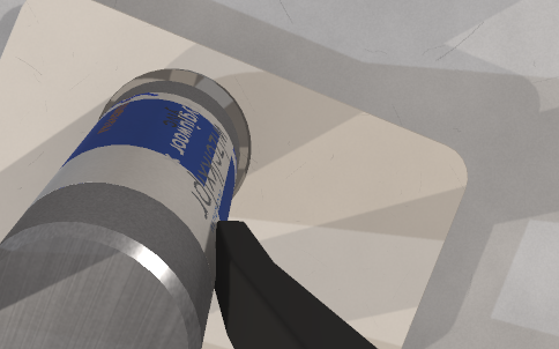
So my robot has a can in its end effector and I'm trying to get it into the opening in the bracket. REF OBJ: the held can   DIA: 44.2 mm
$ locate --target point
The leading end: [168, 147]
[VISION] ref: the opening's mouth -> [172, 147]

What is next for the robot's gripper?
Swing the can's back end 13 deg right and 18 deg up in the image, pivoting on its leading end. Then push it straight in.
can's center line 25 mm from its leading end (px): [153, 180]
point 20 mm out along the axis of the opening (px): [176, 151]
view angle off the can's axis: 24 deg
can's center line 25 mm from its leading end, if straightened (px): [173, 152]
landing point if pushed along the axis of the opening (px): [167, 145]
